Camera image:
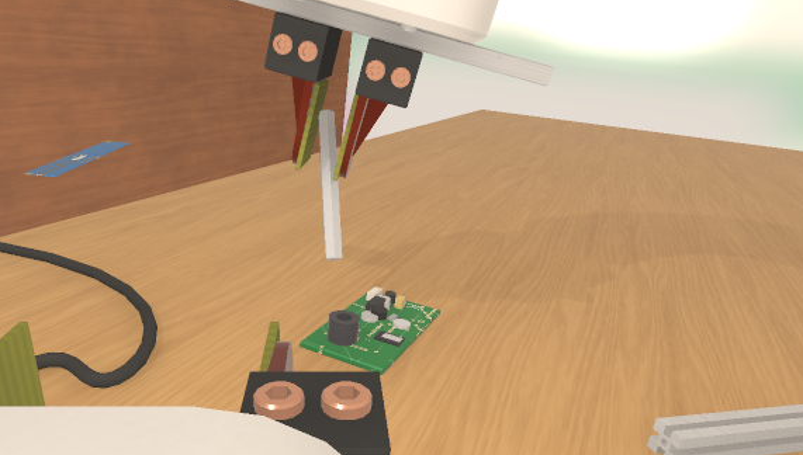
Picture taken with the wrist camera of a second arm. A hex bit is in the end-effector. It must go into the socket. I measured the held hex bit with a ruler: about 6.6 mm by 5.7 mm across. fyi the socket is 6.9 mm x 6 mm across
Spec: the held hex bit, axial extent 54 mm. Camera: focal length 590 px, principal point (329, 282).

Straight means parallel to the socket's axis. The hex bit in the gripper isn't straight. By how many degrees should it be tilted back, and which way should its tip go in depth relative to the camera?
27°, tip away from the camera

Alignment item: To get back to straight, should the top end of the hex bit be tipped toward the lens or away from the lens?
The top end should be tipped 27° toward the lens.

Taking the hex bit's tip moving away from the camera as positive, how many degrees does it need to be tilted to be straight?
27°

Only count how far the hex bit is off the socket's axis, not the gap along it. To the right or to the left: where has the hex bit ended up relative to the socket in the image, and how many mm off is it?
To the left, 6.0 mm

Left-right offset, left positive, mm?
6.0 mm

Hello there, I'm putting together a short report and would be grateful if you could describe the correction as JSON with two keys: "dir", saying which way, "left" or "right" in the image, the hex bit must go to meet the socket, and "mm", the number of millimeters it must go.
{"dir": "right", "mm": 6.0}

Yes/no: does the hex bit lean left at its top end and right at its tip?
yes
